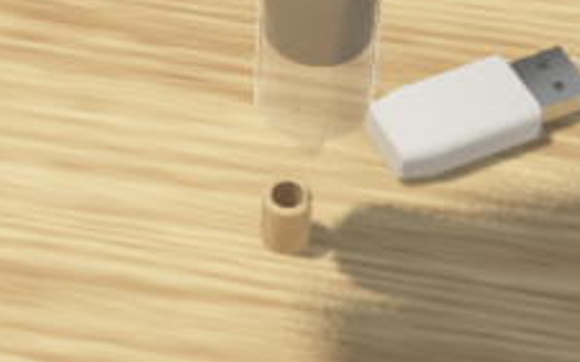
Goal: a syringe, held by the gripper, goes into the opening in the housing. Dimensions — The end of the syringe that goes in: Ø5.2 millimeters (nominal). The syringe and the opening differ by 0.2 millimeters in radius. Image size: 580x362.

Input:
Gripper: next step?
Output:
Move the syringe 2.9 mm left and 0.8 mm to the near side. Then slide it straight in.
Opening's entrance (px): (287, 194)
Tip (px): (309, 147)
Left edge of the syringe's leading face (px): (296, 146)

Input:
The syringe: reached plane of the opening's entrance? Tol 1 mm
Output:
No
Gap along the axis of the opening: 11.3 mm
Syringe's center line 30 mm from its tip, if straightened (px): (319, 12)
